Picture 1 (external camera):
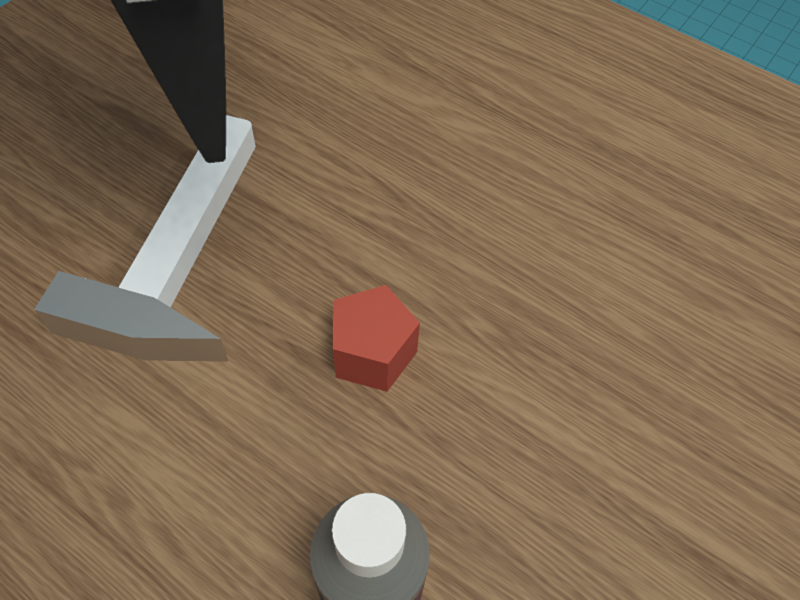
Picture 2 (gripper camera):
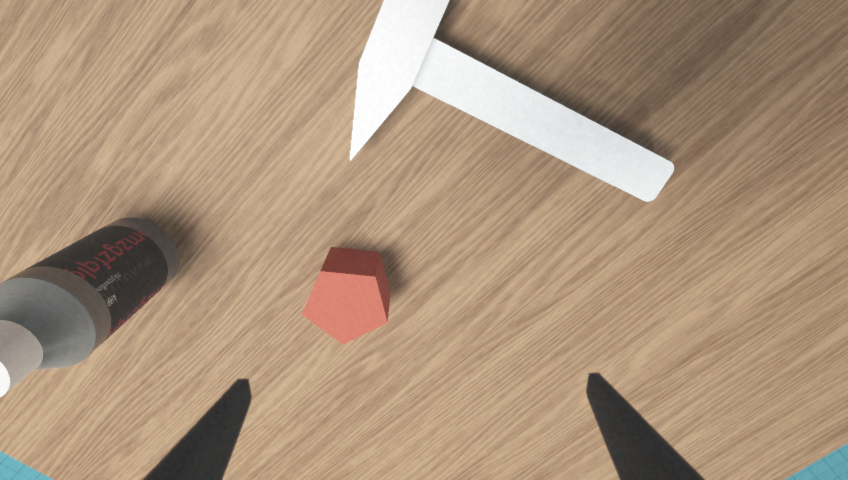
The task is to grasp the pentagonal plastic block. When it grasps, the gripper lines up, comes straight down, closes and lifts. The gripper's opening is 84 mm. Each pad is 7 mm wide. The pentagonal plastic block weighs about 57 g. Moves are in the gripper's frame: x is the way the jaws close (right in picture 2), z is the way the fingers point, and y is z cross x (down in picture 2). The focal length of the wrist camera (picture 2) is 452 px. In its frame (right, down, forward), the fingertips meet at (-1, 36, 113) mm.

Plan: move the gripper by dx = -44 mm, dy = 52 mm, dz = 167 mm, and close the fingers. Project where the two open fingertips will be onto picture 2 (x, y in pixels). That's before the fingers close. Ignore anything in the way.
(281, 275) and (414, 273)

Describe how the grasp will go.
It's held firmly, and lifts cleanly.

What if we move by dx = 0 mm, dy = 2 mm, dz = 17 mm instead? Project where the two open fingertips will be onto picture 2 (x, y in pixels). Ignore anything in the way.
(271, 353) and (565, 348)

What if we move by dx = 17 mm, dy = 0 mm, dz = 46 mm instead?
(345, 296) and (590, 292)
